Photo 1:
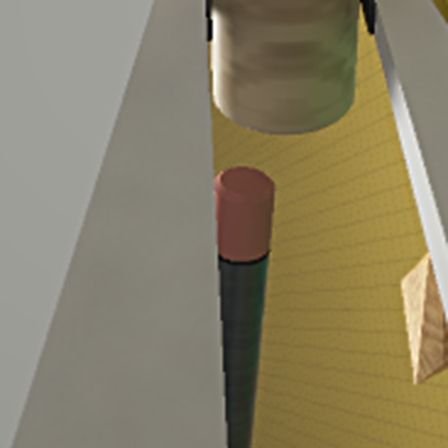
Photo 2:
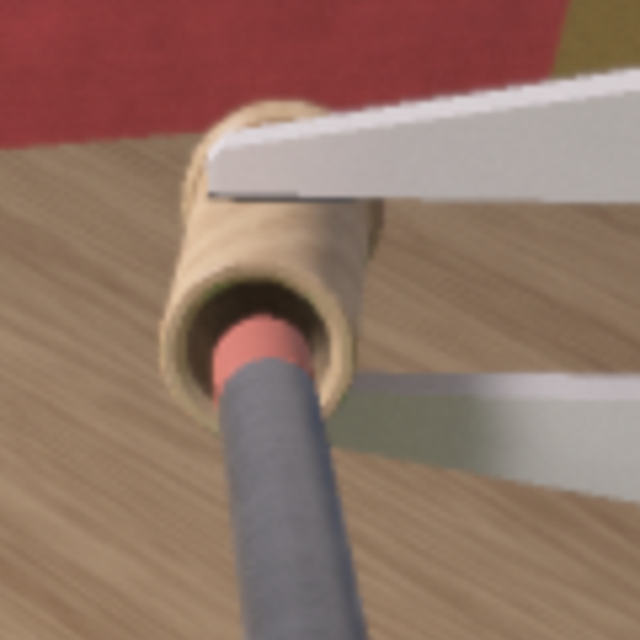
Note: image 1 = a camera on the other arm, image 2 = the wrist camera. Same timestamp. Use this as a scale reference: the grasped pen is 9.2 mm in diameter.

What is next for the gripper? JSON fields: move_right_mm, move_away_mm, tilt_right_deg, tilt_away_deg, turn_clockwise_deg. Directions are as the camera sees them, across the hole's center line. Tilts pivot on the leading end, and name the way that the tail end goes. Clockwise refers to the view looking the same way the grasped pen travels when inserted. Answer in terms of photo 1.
{"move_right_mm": 5.6, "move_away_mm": 1.9, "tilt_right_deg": 4, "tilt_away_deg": 8, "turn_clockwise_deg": 0}
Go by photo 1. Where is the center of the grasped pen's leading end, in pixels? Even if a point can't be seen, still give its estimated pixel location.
[244, 180]
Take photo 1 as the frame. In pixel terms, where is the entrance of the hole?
[283, 92]
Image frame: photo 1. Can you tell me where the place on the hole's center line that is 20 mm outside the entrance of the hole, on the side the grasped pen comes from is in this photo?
[282, 199]
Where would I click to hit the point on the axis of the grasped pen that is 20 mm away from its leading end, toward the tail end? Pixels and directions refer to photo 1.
[236, 289]
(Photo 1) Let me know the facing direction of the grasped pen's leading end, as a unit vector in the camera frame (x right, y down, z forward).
[0.05, -0.91, -0.42]
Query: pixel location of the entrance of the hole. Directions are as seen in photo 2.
[257, 354]
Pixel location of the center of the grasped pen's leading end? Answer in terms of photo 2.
[261, 362]
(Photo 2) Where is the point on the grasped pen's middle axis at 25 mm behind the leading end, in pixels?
[277, 462]
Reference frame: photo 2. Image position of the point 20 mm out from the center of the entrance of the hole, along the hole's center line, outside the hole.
[242, 444]
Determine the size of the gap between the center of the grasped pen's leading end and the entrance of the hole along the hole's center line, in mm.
14.5
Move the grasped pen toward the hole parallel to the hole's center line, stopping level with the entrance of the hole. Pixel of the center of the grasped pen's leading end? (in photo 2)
[272, 300]
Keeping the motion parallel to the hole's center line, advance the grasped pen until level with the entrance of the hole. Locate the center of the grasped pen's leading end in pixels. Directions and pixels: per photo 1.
[243, 100]
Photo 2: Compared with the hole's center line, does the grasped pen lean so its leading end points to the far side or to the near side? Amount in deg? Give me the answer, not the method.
6° to the far side
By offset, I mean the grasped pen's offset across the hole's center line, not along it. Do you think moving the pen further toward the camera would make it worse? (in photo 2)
Yes
